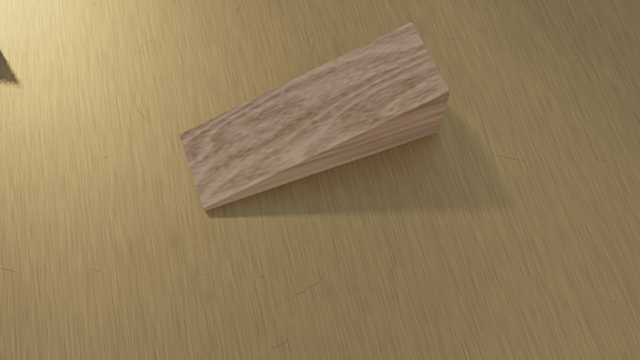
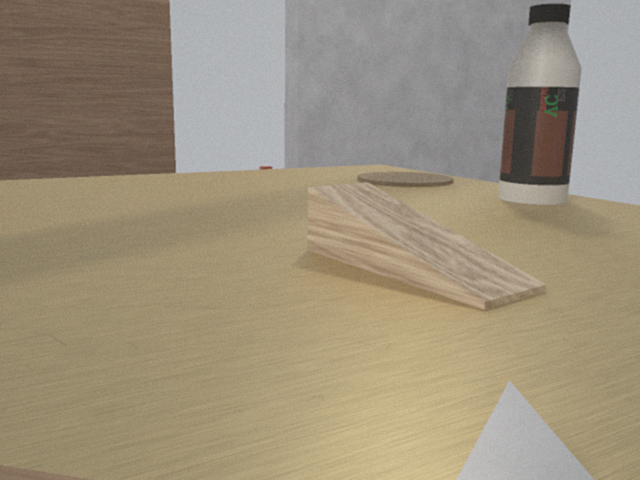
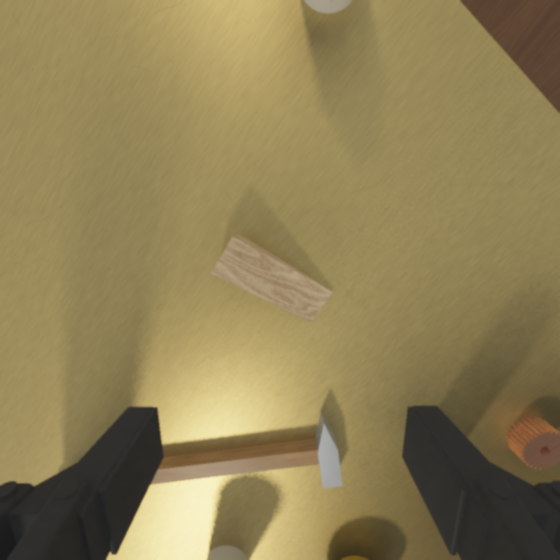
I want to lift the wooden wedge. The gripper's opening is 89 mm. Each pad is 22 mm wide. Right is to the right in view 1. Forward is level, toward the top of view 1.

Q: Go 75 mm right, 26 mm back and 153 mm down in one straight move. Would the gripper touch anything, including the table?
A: No.
